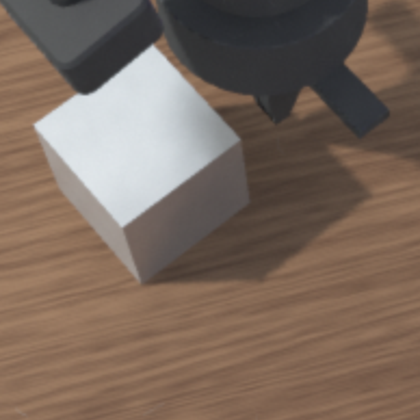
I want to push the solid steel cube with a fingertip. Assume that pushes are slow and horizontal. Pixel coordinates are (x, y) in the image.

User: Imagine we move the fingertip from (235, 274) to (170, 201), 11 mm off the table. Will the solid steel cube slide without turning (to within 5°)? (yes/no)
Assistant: yes
